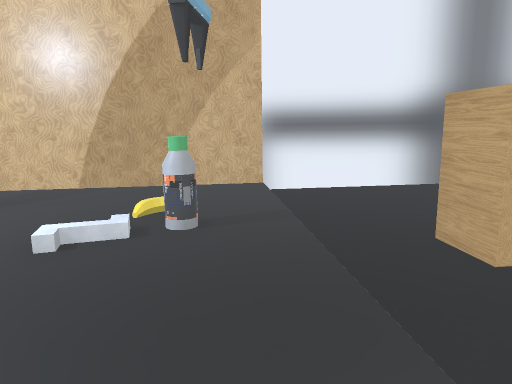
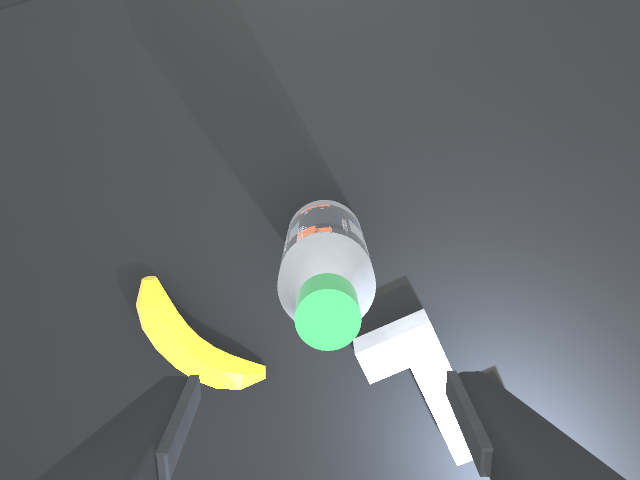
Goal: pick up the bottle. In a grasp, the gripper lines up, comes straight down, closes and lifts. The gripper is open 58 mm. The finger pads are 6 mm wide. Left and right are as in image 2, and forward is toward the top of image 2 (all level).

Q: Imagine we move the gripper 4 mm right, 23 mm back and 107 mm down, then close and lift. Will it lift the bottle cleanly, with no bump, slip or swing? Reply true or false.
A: true
